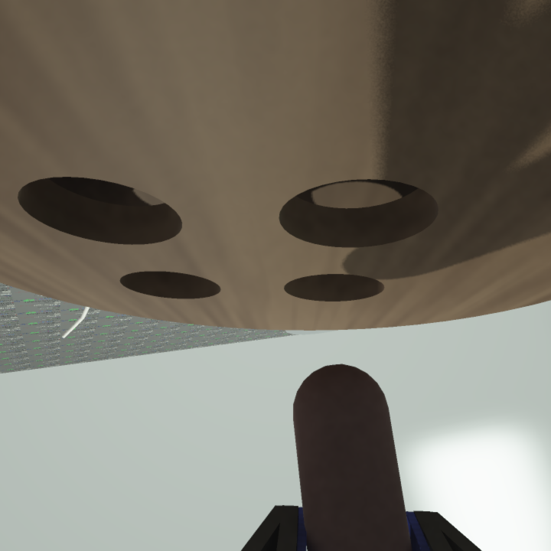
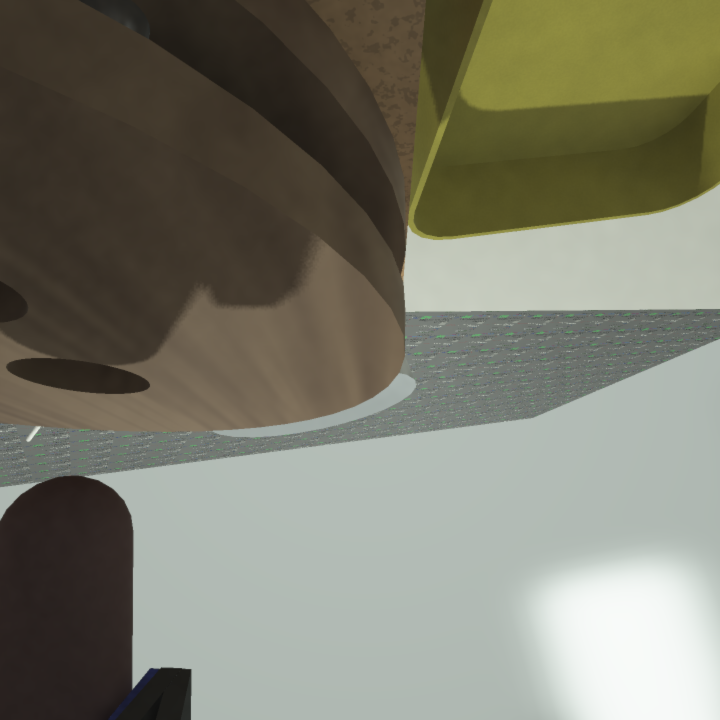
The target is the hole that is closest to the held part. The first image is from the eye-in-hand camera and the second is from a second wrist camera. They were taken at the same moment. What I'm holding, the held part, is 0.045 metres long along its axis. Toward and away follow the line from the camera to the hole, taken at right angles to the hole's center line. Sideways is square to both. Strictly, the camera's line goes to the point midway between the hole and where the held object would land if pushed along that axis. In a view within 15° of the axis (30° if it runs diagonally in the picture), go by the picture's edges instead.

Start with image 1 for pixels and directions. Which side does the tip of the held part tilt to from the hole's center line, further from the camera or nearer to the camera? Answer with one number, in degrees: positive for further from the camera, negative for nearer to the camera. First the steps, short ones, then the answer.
Tip at [333, 365]
20 mm back along its center line: [350, 486]
If it were straight, that would be at [335, 488]
The difference has a component of 1.0 px further from the camera
At about 0.96 px/mm, that's 1.0 / 0.96 = 1.0 mm
Its rear end leans asin(1.0 / 20) = 3° that way, so its tip points nearer to the camera
So: -3
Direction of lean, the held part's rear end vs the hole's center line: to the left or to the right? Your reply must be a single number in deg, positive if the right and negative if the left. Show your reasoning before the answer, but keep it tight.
Tip at [333, 365]
20 mm back along its center line: [350, 486]
If it were straight, that would be at [335, 488]
The difference has a component of 15.2 px to the right
At about 6.1 px/mm, that's 15.2 / 6.1 = 2.5 mm
Its rear end leans asin(2.5 / 20) = 7° that way, so its tip points to the left
So: 7
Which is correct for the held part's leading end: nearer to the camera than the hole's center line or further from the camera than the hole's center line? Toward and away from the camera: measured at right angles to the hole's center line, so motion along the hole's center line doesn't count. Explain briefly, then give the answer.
Image 1: tip at [333, 365], hole at [333, 289]
Image 2: tip at [68, 477], hole at [81, 377]
Let g be the gap along the axis, d the offset away from image 1's camera, and s the offset to the right in image 1
s ≈ -0.1 mm
In image 1 it looks 13.6 mm out along the axis: 0.96 g + 0.27 d = 13.6
In image 2 it looks 0.7 mm across the axis (right is positive): 0.57 d + 0.82 s = 0.7
Solving: g = 13.8 mm, d = 1.4 mm
So: Further
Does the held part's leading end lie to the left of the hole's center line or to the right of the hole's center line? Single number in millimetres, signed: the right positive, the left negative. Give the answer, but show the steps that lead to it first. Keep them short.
Tip at [333, 365], hole at [333, 289]
Gap along the axis ≈ 13.7 mm
Pushed straight in, it lands at [332, 291]
Its miss has a component of 0.6 px to the left
Scale that way ≈ 5.37 px/mm
Offset = 0.6 / 5.37 = 0.1 mm
So: -0.1
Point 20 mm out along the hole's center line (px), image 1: [334, 401]
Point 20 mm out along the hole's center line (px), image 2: [53, 524]
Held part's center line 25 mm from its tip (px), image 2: [60, 679]
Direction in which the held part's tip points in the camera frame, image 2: [-0.10, -0.96, 0.27]
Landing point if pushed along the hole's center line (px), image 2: [86, 380]
